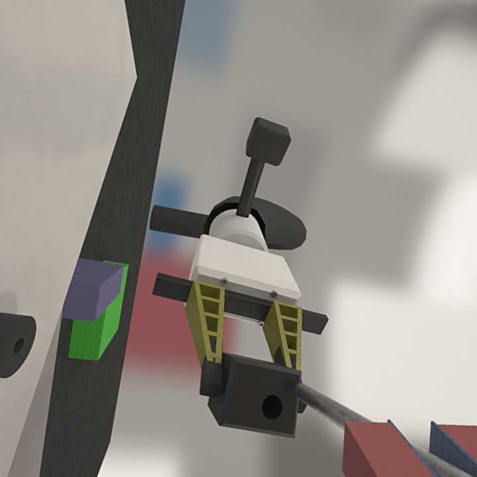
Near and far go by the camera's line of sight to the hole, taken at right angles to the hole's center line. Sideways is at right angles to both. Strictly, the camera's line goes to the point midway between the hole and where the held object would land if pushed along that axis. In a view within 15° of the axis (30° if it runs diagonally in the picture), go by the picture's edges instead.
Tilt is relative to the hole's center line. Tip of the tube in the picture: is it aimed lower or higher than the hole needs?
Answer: higher

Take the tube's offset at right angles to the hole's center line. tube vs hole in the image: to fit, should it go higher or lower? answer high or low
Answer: low

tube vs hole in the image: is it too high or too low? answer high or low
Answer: high

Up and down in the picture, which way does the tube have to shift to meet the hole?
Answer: Down

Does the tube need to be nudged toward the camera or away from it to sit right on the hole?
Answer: Toward it

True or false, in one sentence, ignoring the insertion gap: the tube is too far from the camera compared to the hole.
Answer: True, it is too far from the camera.

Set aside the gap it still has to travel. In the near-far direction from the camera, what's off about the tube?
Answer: It's too far from the camera.
